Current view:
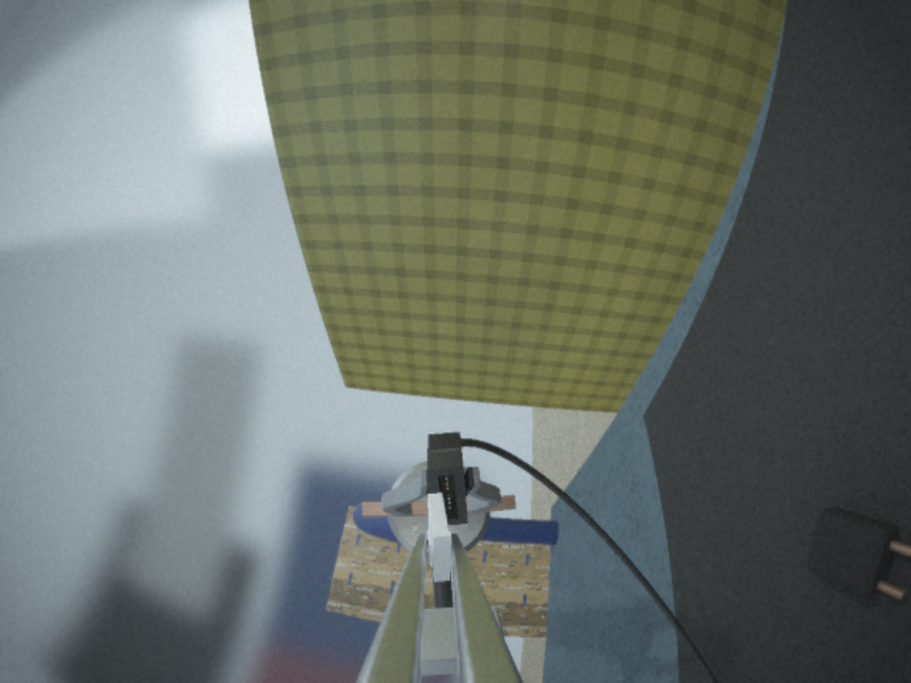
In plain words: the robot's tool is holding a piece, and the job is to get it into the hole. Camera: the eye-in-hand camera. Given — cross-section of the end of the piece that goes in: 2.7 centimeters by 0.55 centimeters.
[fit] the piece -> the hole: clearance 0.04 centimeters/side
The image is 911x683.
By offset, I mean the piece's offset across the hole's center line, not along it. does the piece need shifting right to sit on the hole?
yes

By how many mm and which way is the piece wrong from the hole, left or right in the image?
5.5 mm left

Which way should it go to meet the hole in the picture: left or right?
Right

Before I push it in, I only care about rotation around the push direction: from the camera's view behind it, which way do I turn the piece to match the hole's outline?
Counterclockwise

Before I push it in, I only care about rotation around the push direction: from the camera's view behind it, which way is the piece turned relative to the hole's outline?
Clockwise

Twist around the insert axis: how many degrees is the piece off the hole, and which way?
6°, clockwise

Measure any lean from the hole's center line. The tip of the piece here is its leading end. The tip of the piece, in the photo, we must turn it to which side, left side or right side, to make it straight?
right

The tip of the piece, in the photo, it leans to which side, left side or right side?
left

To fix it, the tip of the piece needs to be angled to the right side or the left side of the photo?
It needs to be angled to the right side.
